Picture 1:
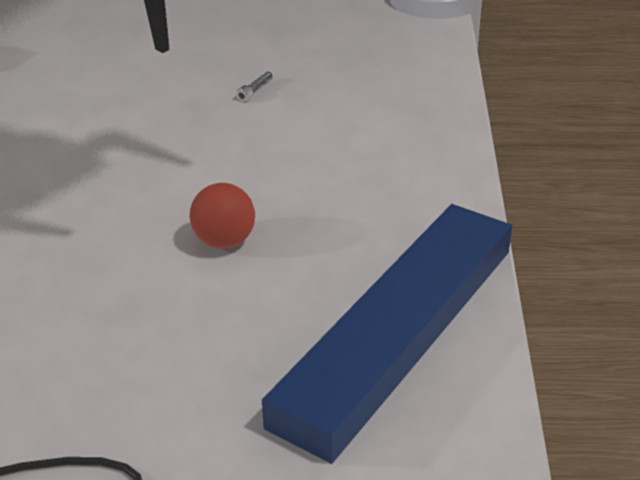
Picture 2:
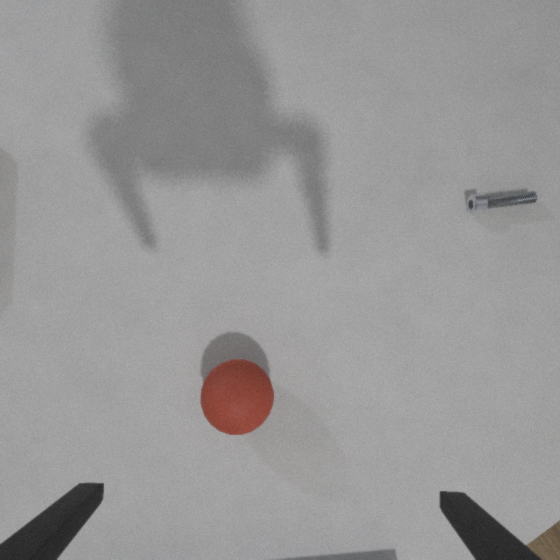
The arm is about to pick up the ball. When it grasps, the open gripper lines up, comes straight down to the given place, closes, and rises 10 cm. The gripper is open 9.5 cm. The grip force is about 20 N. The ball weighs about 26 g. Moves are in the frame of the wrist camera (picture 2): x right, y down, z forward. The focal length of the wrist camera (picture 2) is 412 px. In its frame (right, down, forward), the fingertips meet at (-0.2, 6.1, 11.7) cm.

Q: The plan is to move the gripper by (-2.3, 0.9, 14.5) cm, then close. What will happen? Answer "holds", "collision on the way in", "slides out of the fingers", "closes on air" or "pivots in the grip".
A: holds

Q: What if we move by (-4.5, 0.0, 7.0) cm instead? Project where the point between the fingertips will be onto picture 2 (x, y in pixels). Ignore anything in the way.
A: (175, 414)

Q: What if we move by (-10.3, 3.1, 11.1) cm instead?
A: (90, 445)
